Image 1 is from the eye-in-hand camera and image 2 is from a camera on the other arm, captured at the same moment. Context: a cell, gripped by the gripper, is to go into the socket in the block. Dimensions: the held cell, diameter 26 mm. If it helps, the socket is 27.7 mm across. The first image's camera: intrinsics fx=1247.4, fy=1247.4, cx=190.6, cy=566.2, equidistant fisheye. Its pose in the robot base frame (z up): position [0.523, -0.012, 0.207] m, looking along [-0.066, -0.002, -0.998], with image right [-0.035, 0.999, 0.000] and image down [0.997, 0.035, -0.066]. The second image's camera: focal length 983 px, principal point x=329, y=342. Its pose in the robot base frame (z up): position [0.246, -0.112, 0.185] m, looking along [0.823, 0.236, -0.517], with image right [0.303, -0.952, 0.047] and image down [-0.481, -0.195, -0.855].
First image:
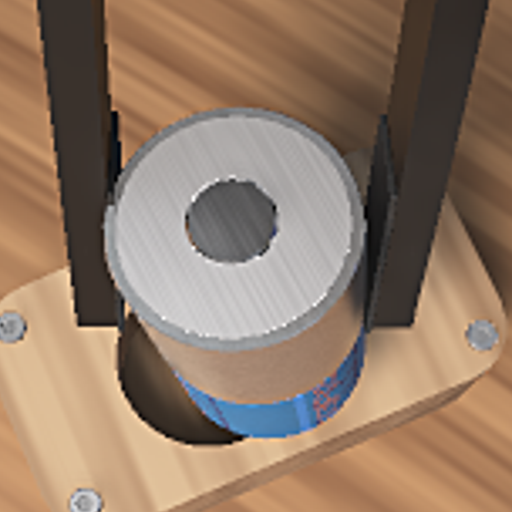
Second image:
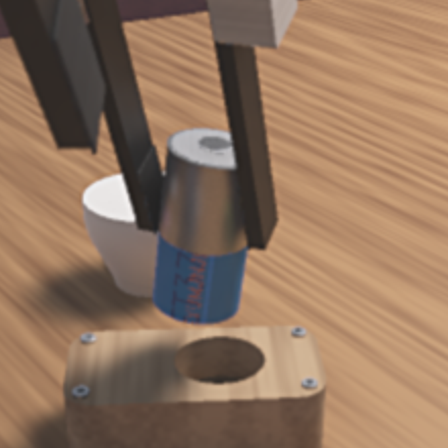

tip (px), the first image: x=270, y=346
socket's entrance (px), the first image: x=207, y=356
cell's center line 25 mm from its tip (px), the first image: x=254, y=294
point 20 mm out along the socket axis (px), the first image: x=209, y=322
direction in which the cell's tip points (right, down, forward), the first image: [0.14, 0.07, 0.99]
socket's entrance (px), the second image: x=219, y=359
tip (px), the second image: x=196, y=301
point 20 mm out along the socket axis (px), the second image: x=219, y=301
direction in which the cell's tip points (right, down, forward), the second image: [-0.18, 0.82, 0.54]
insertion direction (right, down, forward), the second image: [-0.05, 0.85, 0.52]
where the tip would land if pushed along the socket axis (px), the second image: x=197, y=350
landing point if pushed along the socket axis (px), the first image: x=263, y=373
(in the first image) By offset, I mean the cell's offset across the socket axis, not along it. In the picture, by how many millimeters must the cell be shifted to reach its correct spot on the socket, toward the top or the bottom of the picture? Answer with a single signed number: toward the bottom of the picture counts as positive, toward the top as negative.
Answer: -3 mm
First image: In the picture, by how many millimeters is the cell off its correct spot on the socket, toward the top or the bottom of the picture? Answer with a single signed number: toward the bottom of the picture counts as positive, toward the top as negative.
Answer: +3 mm
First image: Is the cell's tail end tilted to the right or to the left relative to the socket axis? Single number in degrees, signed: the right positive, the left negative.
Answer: -8
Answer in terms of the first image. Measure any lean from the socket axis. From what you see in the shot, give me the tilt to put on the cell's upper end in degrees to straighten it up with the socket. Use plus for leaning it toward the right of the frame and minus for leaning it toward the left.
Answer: 8°
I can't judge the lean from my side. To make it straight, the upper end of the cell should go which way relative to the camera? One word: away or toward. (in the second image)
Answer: away
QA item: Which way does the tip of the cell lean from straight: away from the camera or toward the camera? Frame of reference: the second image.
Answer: The tip leans 3° away from the camera.
